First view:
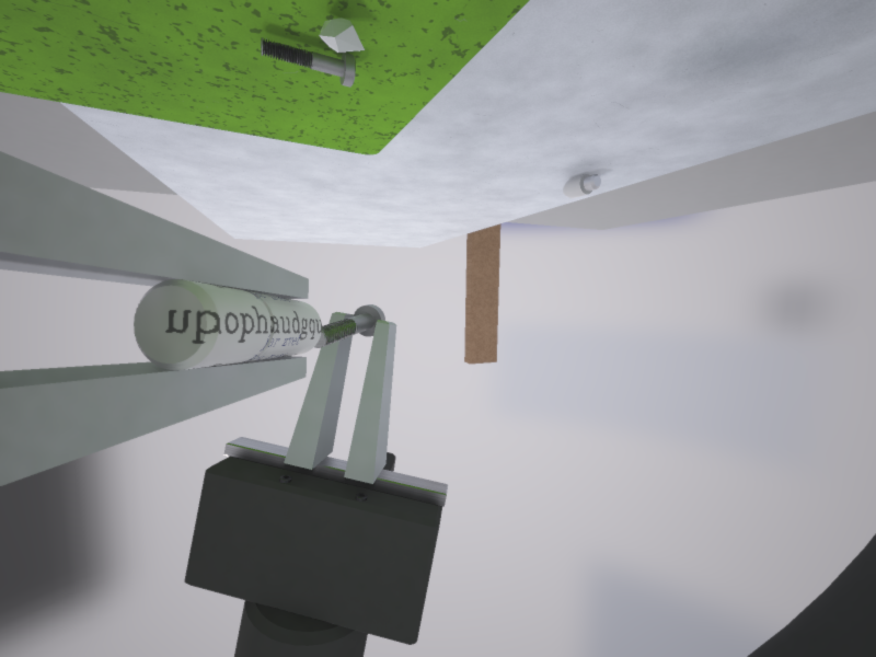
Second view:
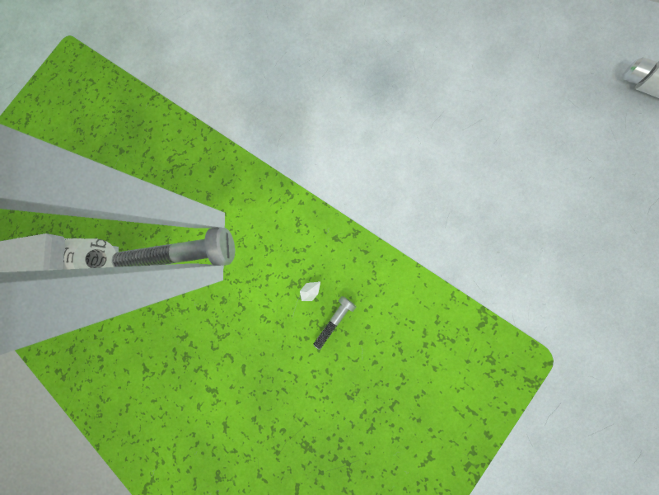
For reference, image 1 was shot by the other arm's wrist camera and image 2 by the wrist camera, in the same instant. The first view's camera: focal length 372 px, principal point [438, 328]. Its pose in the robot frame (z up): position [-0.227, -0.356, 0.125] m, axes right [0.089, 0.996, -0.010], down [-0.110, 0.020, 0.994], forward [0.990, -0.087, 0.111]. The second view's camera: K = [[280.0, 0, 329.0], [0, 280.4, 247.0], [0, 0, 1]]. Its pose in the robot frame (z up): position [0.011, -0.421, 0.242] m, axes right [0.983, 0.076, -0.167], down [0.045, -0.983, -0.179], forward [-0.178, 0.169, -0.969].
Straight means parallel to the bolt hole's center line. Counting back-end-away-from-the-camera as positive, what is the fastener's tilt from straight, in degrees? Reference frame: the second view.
12.3 degrees
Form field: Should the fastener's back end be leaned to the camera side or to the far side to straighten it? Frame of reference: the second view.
The back end should be leaned 12.3° to the camera side.
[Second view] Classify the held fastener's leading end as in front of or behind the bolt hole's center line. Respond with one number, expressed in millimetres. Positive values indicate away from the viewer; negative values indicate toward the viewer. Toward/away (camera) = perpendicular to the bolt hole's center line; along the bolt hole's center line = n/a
-3.9
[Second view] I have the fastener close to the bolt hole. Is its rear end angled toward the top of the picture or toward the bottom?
Top
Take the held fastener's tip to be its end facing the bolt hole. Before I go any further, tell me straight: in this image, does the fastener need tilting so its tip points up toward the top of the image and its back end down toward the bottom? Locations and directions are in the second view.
Yes
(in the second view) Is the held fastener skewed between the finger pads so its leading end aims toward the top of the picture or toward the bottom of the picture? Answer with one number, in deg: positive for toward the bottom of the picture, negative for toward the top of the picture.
9.7
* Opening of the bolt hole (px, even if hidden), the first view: [295, 327]
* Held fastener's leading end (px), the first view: [316, 338]
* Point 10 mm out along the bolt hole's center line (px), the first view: [308, 328]
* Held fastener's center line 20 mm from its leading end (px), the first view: [344, 328]
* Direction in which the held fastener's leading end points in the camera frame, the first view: [-0.29, 0.18, -0.94]
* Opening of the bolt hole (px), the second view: [96, 259]
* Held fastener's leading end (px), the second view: [119, 261]
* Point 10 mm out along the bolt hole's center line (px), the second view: [112, 259]
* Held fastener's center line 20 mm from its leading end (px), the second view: [166, 254]
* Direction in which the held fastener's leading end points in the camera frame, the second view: [-0.99, 0.14, 0.06]
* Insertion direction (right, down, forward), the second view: [-0.96, -0.02, 0.29]
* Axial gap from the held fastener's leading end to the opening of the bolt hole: 19.1 mm
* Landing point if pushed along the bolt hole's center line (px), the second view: [86, 259]
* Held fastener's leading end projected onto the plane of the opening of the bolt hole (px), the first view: [292, 339]
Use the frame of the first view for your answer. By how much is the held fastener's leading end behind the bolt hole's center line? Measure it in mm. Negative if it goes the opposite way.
1.1
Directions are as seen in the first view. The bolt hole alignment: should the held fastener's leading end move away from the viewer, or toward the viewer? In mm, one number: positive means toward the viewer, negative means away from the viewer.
1.1
